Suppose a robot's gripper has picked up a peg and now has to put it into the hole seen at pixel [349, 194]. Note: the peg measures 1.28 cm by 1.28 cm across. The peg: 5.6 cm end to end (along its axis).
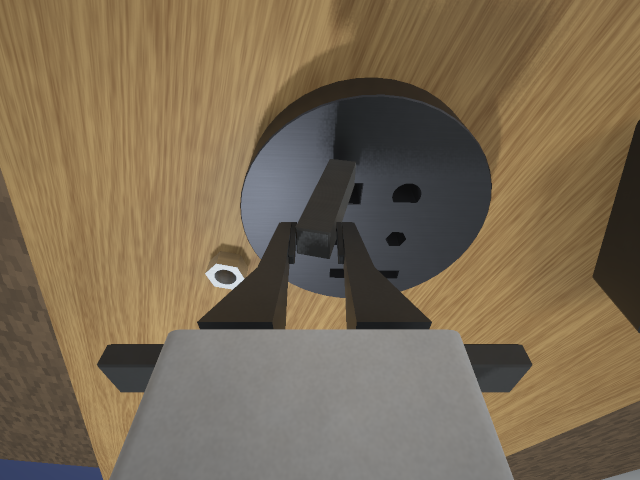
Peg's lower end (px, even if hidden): [342, 171]
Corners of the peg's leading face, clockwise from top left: [331, 159], [354, 162], [353, 183], [330, 180]
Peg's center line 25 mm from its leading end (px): [331, 198]
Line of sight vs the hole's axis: 34 deg
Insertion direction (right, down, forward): [0.00, -0.66, 0.75]
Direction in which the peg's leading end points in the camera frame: [0.25, -0.63, 0.74]
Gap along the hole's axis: 7.2 mm
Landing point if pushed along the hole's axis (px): [341, 164]
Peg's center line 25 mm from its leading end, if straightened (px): [345, 200]

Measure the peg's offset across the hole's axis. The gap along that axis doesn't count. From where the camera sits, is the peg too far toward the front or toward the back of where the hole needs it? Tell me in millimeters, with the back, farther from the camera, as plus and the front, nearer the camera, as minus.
-18.3 mm

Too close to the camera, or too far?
Too close.

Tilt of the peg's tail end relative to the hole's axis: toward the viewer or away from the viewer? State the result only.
Toward

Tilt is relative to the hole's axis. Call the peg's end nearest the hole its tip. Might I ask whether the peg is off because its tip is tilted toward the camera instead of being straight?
No

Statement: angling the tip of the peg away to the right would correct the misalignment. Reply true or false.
false

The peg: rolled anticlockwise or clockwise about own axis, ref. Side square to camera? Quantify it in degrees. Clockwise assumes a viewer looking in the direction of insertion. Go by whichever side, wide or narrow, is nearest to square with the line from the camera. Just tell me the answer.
17 deg anticlockwise

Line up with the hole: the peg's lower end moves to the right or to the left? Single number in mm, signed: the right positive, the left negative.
+2.0

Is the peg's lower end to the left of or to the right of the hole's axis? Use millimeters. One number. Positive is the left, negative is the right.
+2.0
